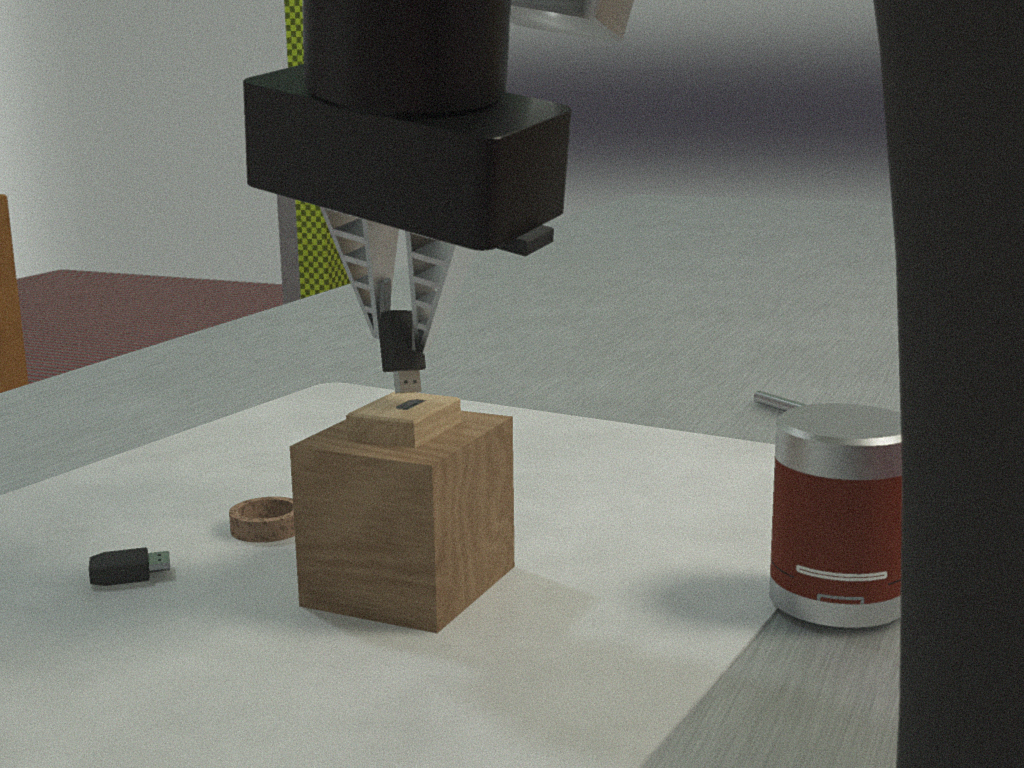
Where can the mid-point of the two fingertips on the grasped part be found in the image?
(400, 343)

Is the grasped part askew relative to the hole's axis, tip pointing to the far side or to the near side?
near side

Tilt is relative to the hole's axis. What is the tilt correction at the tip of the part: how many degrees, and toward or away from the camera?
17° away from the camera

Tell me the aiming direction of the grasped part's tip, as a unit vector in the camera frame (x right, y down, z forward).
[0.10, 0.99, -0.04]

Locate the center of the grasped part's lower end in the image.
(406, 392)

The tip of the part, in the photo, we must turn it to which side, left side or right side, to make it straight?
left

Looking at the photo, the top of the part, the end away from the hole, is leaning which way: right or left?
left

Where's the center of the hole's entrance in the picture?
(409, 404)

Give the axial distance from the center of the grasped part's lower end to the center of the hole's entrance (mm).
5 mm

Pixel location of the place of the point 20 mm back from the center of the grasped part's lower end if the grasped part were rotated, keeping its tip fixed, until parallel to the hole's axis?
(405, 344)

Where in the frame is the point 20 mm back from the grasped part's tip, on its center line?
(401, 343)

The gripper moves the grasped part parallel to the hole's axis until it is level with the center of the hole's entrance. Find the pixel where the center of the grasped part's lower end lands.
(407, 405)
